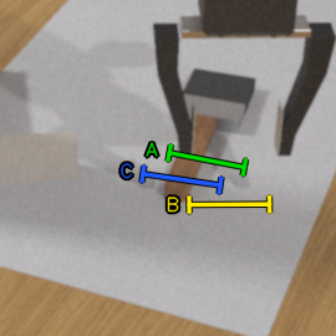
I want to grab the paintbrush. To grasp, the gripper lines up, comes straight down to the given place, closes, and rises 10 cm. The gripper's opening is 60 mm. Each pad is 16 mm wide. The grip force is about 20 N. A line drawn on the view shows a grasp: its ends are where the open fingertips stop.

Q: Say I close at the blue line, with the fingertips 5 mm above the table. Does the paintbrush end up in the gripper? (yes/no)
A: yes
